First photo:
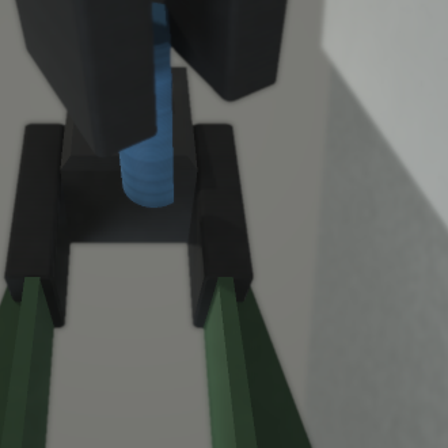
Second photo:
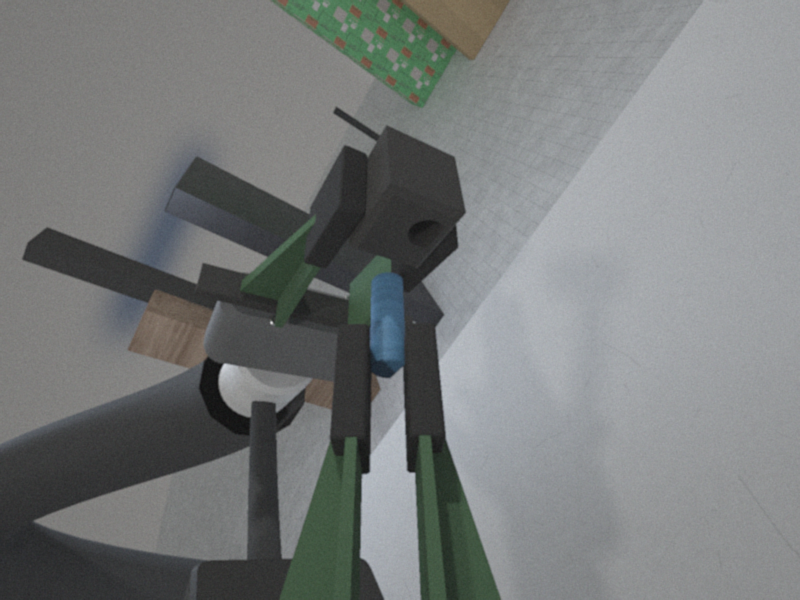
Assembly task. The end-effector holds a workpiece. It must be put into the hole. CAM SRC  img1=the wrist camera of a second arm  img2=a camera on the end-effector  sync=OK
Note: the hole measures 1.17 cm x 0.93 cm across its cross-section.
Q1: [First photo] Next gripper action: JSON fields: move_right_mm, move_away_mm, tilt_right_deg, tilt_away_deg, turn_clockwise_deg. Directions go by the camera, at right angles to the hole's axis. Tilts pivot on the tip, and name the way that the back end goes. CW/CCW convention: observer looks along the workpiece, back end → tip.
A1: {"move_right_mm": -0.4, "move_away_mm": 23.2, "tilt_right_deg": 4, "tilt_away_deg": -3, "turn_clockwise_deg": 0}

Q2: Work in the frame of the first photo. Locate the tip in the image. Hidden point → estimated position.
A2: (154, 183)

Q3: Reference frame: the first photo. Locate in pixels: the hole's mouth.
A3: (156, 97)

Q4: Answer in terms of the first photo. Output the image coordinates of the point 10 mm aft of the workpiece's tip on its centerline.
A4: (152, 143)

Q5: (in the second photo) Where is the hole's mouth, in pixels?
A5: (426, 234)

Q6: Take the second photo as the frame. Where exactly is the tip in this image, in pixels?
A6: (387, 282)

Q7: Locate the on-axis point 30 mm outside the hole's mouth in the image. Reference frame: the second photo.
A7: (436, 317)

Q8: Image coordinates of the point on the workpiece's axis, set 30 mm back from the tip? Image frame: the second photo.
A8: (388, 359)

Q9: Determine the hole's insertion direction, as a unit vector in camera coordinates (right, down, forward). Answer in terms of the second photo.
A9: [-0.06, -0.83, 0.56]

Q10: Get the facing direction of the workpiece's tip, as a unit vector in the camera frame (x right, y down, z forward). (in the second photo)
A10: [-0.04, -0.78, 0.62]

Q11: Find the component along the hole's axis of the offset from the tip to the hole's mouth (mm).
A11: 3 mm

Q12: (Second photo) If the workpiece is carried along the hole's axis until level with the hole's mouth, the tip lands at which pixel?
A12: (387, 276)

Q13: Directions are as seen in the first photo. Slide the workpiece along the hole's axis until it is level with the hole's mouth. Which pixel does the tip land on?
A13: (153, 192)
